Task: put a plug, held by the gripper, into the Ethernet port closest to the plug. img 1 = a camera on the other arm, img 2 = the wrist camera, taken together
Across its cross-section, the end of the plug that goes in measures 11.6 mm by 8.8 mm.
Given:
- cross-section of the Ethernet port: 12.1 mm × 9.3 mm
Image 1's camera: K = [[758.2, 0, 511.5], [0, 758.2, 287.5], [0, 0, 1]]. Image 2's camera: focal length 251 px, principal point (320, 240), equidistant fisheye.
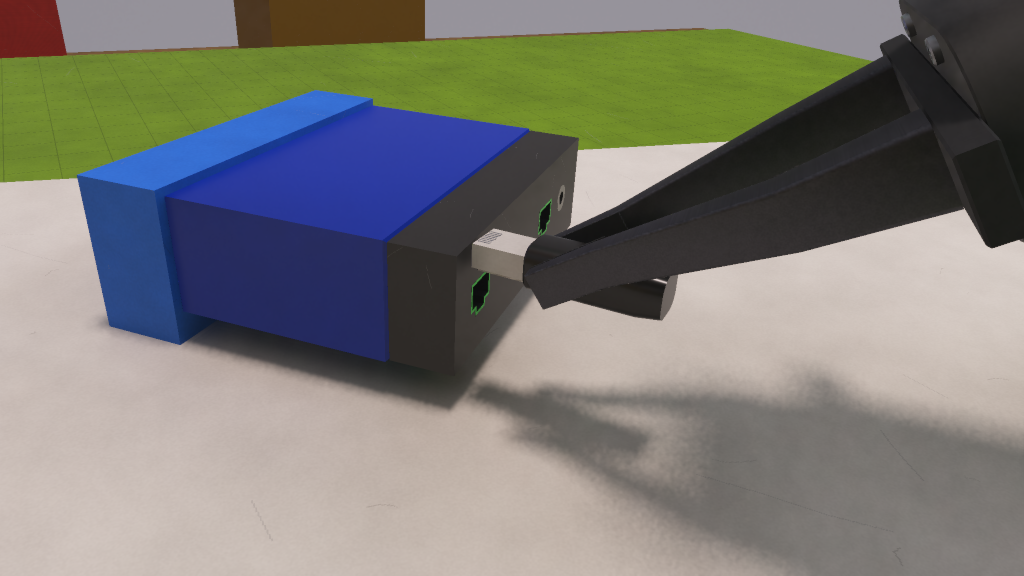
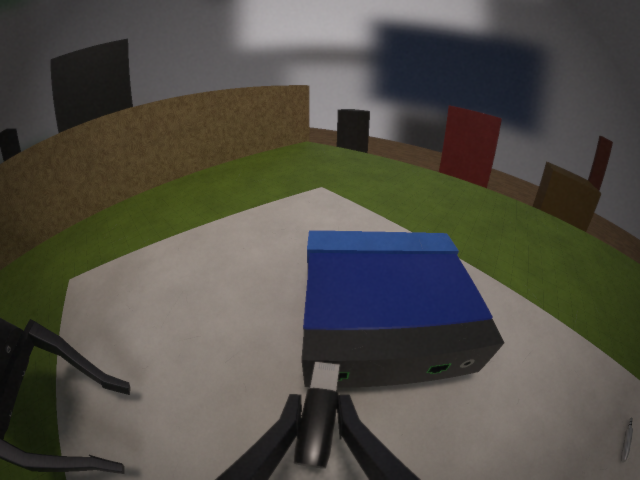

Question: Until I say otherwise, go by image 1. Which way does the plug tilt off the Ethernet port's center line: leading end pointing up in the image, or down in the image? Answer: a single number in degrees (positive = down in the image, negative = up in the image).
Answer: -3

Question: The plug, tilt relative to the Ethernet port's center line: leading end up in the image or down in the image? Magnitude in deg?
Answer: up, 3°

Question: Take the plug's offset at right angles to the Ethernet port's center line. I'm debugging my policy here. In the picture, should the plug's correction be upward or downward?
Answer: Downward

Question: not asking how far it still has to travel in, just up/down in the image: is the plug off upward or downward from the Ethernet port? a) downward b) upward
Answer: b

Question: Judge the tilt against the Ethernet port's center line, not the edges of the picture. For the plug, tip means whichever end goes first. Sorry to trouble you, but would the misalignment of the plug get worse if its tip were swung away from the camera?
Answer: Yes

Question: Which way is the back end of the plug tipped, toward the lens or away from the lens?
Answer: Toward the lens

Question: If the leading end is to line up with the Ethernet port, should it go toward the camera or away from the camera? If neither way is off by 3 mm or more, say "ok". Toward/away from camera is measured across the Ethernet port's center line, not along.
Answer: away

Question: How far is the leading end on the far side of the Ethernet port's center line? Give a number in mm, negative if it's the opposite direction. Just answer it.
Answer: -12
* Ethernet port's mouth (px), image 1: (480, 289)
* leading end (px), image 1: (482, 247)
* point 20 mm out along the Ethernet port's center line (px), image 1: (550, 304)
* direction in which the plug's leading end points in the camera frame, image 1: [-0.89, -0.24, 0.38]
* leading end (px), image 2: (327, 366)
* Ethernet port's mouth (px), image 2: (336, 375)
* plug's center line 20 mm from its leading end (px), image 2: (321, 403)
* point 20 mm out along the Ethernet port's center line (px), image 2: (336, 409)
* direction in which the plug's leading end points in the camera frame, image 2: [0.15, -0.54, 0.83]
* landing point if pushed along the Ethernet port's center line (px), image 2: (327, 362)
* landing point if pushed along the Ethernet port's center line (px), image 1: (475, 246)
